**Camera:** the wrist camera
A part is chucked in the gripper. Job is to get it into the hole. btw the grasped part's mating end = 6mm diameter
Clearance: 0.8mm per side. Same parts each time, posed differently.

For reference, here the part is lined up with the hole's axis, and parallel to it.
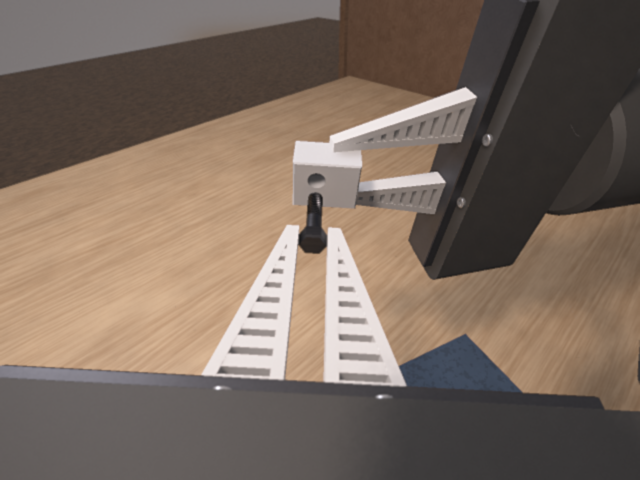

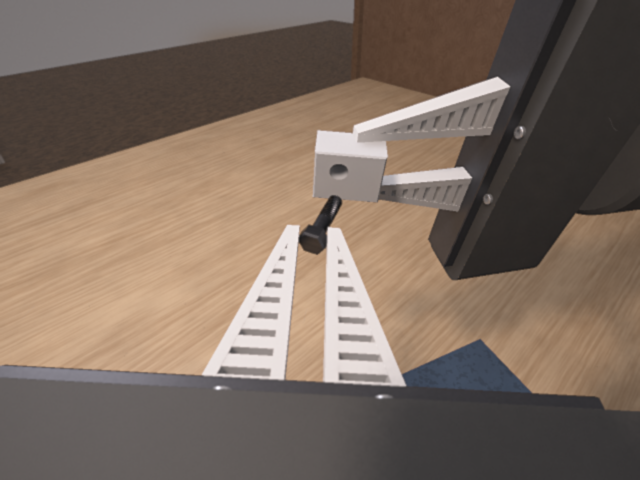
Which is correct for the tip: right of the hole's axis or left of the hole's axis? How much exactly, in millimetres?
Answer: 0.7 mm left
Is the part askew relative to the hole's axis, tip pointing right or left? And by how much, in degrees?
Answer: 18° right
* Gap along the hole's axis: 9.4 mm

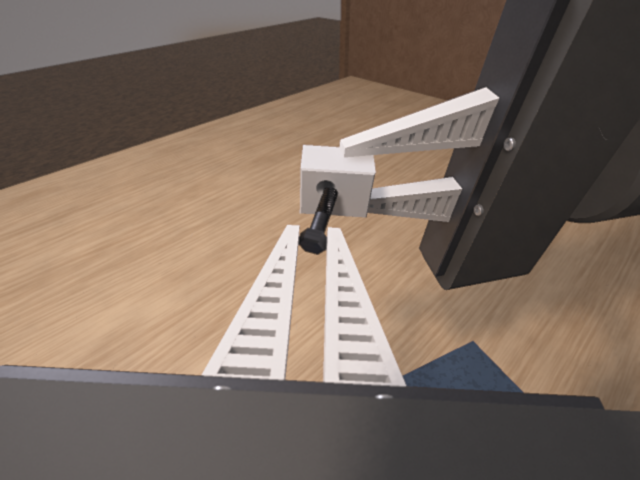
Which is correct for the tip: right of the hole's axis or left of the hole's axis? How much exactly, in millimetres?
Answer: 2.1 mm right
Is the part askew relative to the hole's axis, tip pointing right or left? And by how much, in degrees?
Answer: 15° right
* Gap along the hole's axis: 1.1 mm
